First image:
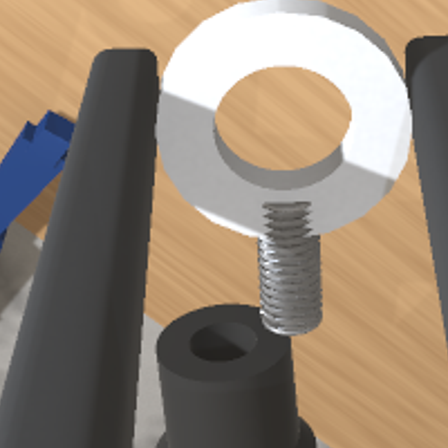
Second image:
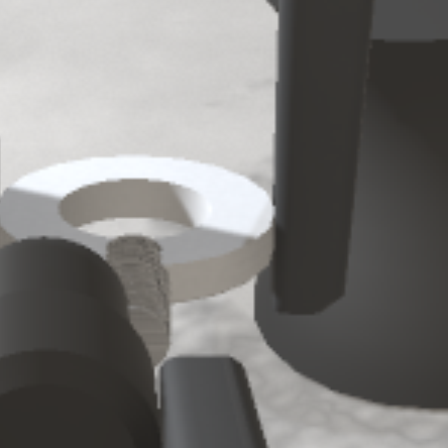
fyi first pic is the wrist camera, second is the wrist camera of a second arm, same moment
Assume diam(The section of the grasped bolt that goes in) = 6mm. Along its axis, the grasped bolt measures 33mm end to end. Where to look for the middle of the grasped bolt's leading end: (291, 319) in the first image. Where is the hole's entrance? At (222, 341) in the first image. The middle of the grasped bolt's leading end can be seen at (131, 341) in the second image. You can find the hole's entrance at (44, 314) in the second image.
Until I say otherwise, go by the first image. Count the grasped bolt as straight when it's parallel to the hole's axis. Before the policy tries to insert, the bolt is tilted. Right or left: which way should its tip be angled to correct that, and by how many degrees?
Right, 3 degrees
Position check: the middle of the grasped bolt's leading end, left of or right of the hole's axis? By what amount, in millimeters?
6.7 mm right
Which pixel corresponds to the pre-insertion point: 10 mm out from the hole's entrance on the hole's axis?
(212, 250)
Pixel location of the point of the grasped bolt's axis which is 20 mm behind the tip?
(284, 133)
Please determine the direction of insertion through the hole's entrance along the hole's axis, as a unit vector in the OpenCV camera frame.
[0.10, 0.92, 0.38]
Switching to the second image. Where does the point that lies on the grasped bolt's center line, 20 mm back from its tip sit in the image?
(134, 235)
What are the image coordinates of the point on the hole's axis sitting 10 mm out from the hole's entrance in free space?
(44, 260)
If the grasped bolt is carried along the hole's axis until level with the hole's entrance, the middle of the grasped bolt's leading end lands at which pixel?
(131, 343)
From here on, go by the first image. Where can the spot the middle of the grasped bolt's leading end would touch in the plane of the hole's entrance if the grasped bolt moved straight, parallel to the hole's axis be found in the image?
(292, 321)
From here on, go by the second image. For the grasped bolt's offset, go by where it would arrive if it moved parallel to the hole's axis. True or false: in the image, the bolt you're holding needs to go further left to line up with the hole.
True
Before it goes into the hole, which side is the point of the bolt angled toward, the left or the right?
It's angled toward the left.
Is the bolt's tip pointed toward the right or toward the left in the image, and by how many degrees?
Toward the left, 3°
